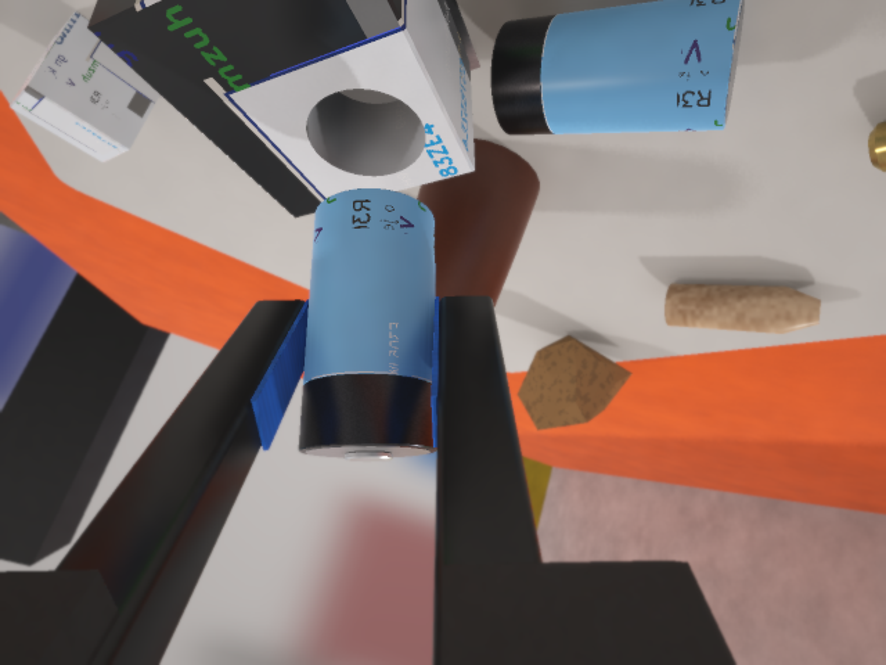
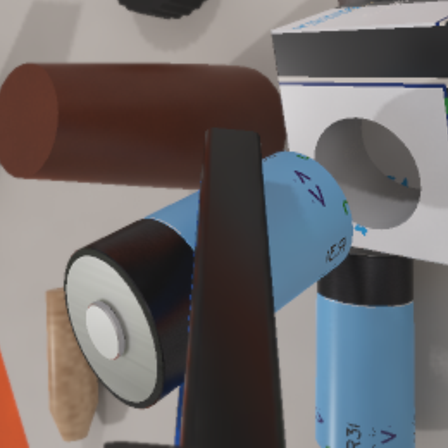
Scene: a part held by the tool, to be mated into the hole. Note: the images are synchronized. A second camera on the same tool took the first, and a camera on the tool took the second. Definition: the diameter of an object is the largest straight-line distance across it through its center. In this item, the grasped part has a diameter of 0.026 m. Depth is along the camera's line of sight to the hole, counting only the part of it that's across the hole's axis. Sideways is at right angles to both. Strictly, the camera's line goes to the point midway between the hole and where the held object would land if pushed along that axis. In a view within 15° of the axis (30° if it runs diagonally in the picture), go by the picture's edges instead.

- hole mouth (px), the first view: (366, 137)
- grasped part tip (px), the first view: (375, 220)
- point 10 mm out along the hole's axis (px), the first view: (364, 171)
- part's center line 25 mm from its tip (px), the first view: (372, 328)
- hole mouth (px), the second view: (364, 173)
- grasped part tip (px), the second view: (301, 210)
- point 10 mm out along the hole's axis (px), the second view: (343, 190)
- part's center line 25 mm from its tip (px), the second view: (219, 260)
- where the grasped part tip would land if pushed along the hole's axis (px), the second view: (347, 174)
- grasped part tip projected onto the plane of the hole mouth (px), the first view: (378, 149)
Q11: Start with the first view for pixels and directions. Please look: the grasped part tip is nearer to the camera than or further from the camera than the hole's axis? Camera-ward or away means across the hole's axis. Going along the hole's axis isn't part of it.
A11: further
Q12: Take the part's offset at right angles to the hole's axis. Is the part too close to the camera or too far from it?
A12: Too far
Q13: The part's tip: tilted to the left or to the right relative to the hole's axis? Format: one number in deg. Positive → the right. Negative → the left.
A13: -1
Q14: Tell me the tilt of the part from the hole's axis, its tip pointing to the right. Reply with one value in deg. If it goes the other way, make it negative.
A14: -1
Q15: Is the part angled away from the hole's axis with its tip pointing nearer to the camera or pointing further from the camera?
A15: nearer
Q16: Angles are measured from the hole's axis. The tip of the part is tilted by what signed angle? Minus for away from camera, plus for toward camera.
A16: +5°
